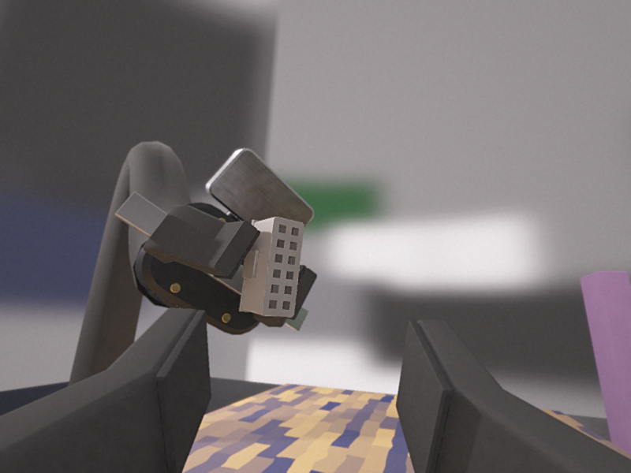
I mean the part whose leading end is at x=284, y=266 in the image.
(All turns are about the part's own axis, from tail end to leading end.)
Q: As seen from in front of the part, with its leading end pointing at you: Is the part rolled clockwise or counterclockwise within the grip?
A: Counterclockwise

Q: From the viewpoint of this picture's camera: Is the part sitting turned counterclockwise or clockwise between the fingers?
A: Counterclockwise

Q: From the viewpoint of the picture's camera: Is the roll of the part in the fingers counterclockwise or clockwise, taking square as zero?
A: Counterclockwise
